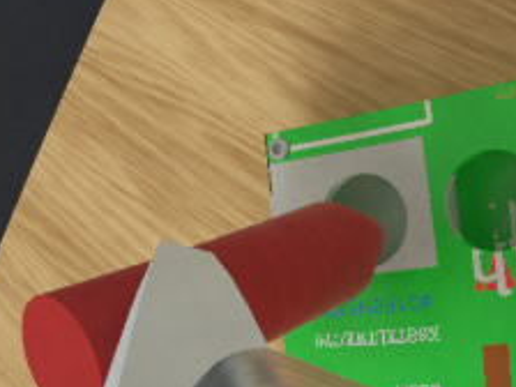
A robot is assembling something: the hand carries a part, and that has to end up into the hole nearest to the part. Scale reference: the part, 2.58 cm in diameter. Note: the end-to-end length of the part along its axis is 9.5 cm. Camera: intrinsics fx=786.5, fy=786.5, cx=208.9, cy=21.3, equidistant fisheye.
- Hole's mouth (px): [362, 220]
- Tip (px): [367, 235]
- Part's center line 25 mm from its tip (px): [307, 262]
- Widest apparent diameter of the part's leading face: 40 px
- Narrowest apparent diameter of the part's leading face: 32 px
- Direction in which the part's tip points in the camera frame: [0.71, -0.06, 0.70]
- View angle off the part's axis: 38.4°
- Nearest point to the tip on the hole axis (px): [348, 221]
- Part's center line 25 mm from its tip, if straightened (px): [322, 239]
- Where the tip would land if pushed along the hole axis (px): [380, 233]

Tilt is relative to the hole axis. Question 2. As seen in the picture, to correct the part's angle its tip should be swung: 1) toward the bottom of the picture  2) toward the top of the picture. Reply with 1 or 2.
1

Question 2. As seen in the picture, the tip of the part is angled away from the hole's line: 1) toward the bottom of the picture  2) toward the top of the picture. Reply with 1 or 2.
2

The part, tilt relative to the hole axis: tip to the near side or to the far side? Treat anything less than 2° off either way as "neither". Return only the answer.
Near side

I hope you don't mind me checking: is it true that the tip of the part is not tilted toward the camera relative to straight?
No

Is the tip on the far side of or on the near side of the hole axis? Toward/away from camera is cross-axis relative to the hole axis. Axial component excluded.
Near side

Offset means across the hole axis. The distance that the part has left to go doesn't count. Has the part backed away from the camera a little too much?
No
